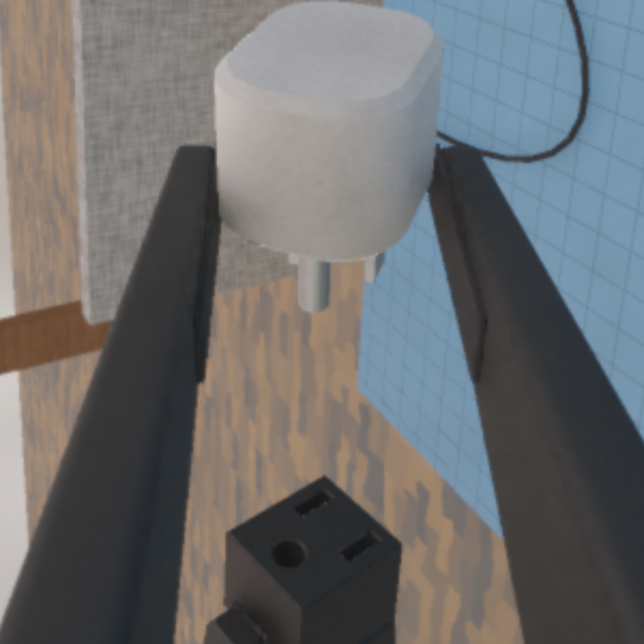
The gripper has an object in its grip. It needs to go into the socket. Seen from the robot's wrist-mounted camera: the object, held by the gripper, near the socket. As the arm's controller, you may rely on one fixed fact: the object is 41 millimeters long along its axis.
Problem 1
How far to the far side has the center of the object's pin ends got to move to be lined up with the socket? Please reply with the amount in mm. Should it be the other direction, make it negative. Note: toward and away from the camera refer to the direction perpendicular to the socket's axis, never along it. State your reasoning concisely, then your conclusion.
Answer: Tip at [326, 282], socket at [314, 536]
Gap along the axis ≈ 53.3 mm
Pushed straight in, it lands at [309, 545]
Its miss has a component of 9.5 px to the near side
Scale that way ≈ 4.47 px/mm
Offset = 9.5 / 4.47 = 2.1 mm
So: 2.1
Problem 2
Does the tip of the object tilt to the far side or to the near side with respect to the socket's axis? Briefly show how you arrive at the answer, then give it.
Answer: Tip at [326, 282]
30 mm back along its center line: [331, 114]
If it were straight, that would be at [338, 104]
The difference has a component of 8.7 px to the near side
At about 2.55 px/mm, that's 8.7 / 2.55 = 3.4 mm
Its back end leans asin(3.4 / 30) = 7° that way, so its tip points to the far side
So: Far side
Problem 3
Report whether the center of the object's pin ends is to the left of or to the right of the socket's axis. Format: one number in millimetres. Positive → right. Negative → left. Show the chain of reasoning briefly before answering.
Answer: Tip at [326, 282], socket at [314, 536]
Gap along the axis ≈ 53.3 mm
Pushed straight in, it lands at [309, 545]
Its miss has a component of 4.6 px left
Scale that way ≈ 5.66 px/mm
Offset = 4.6 / 5.66 = 0.8 mm
So: -0.8
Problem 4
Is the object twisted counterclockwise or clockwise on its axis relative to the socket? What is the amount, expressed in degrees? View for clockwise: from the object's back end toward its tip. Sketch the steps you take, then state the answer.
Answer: Across its tip, its midline runs from [284, 271] to [369, 292]
Matched to the socket, that would run from [297, 260] to [357, 305]
So it's rolled about 30° counterclockwise
So: Counterclockwise, 30°
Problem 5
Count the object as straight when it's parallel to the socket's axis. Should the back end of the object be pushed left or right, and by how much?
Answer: Right, 2°
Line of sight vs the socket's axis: 45°
